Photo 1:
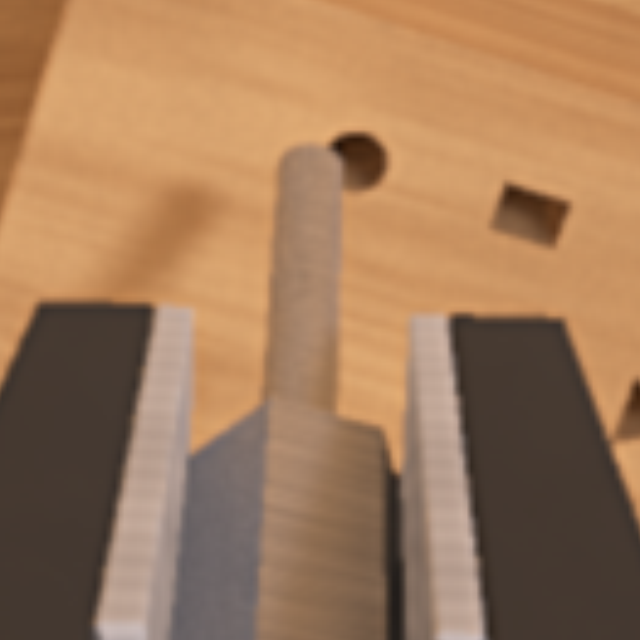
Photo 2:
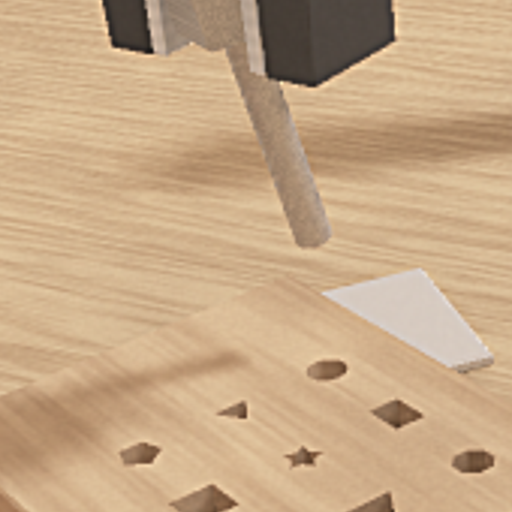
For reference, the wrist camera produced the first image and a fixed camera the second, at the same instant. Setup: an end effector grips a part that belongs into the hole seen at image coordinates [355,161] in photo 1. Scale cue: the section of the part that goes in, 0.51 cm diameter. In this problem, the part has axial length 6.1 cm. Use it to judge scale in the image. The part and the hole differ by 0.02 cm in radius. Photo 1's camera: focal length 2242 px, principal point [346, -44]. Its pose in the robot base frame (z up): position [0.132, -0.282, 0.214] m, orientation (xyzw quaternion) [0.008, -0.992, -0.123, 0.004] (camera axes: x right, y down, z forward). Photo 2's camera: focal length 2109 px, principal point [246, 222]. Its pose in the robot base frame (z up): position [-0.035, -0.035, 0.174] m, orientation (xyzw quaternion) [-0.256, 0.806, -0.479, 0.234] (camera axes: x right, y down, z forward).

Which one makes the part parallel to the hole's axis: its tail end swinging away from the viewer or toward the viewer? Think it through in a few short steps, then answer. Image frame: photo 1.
Tip at [309, 170]
30 mm back along its center line: [298, 427]
If it were straight, that would be at [304, 327]
The difference has a component of 105.8 px away from the viewer
At about 14.21 px/mm, that's 105.8 / 14.21 = 7.4 mm
Its tail end leans asin(7.4 / 30) = 14° that way, so its tip points toward the viewer
Final answer: Toward
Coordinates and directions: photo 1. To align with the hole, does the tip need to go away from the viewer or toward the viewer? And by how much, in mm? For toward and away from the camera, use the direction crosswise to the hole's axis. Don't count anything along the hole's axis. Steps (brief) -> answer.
Photo 1: tip at [309, 170], hole at [355, 161]
Photo 2: tip at [313, 236], hole at [327, 370]
Let g be the gap along the axis, d the offset away from photo 1's camera, and s the offset to the right in photo 1
s ≈ -3.7 mm
In photo 1 it looks 0.6 mm out along the axis: 0.33 g + 0.94 d + 0.03 s = 0.6
In photo 2 it looks 17.8 mm out along the axis: 0.87 g - 0.38 d - 0.33 s = 17.8
Solving: g = 16.8 mm, d = -5.1 mm
Final answer: Away, 5.1 mm
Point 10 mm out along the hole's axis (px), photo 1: [357, 203]
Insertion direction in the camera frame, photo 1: [-0.01, -0.25, 0.97]
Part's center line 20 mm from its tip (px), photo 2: [270, 117]
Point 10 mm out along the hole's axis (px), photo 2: [318, 304]
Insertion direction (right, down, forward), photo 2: [0.13, 0.89, 0.43]
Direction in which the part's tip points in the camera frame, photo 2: [0.29, 0.77, 0.57]
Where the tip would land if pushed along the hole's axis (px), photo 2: [328, 346]
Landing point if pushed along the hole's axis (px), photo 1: [311, 103]
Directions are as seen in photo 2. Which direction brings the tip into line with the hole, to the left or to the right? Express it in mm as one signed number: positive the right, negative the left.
-0.6
